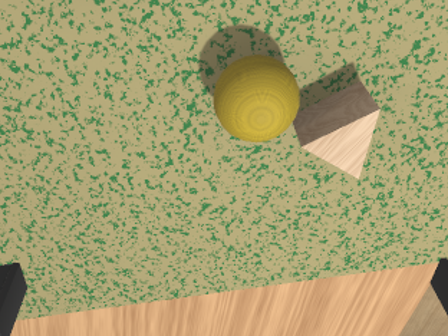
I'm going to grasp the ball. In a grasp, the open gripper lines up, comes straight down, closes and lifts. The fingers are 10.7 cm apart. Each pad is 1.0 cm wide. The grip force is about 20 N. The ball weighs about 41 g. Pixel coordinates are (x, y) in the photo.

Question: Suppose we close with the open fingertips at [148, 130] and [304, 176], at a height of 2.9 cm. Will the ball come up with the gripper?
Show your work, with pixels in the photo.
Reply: Way in: clear.
Between the pads: nothing. They close 1.0 cm to the side of it.
Answer: No
